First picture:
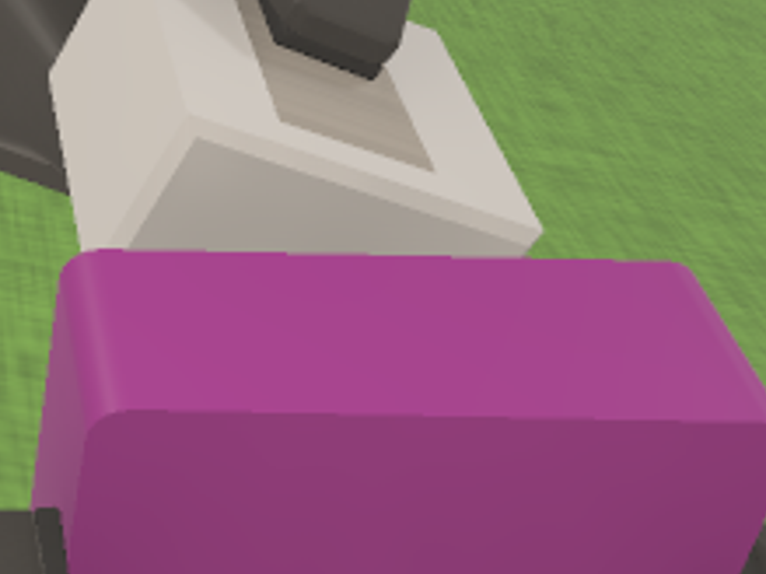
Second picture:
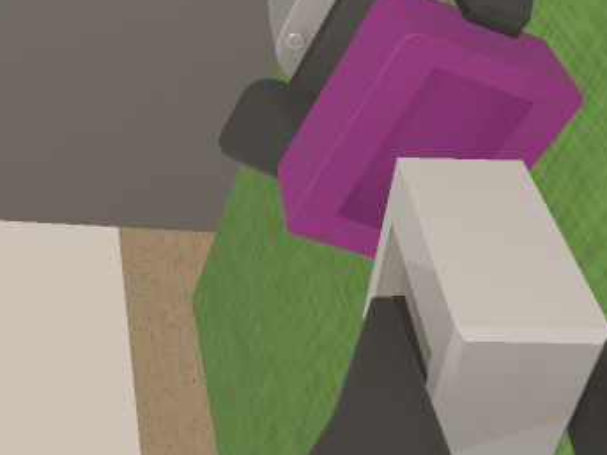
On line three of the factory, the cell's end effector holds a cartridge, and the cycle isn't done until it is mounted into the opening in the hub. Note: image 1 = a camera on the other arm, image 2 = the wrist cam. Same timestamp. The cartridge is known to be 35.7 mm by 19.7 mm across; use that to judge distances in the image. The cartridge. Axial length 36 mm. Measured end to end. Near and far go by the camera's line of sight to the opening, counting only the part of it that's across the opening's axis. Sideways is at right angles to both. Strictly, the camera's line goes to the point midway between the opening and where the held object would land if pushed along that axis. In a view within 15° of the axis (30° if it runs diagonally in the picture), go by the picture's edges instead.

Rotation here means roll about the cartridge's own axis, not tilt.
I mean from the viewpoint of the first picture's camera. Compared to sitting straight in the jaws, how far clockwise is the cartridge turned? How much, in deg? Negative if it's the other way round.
-2
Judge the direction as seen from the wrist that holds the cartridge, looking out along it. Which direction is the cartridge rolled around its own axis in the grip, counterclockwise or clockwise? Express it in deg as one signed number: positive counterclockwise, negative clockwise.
-2
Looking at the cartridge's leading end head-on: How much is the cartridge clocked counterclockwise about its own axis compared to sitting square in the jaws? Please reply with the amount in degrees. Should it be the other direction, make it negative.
2
